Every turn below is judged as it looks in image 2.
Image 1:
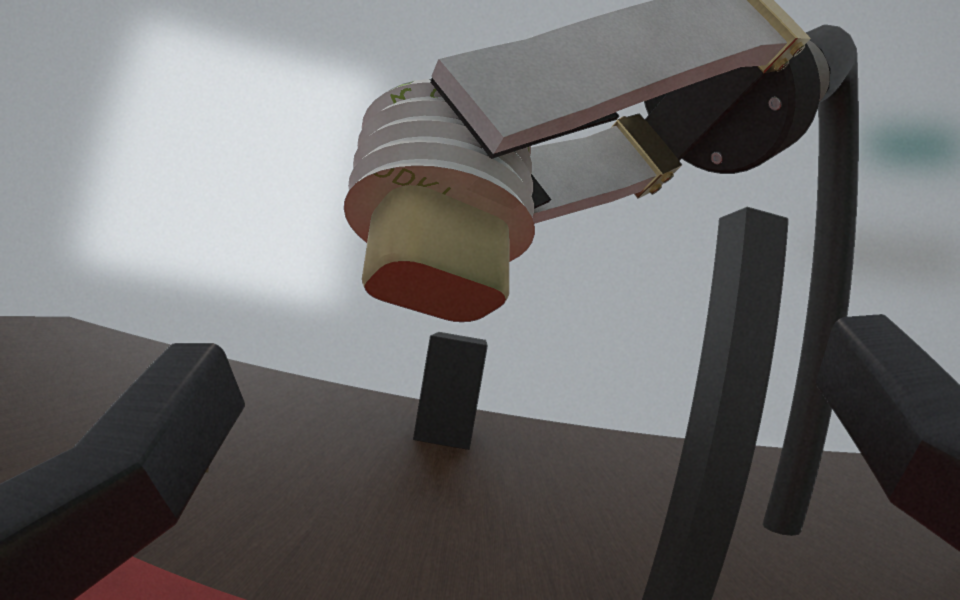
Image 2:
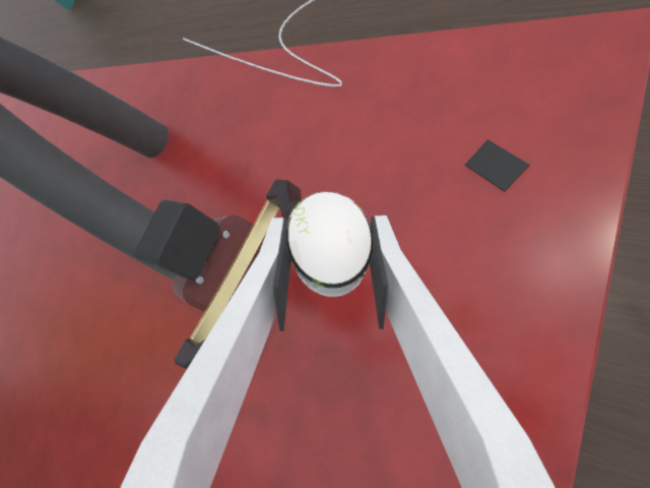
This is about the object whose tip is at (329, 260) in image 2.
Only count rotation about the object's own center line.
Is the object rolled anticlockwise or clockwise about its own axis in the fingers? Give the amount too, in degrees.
anticlockwise, 13°
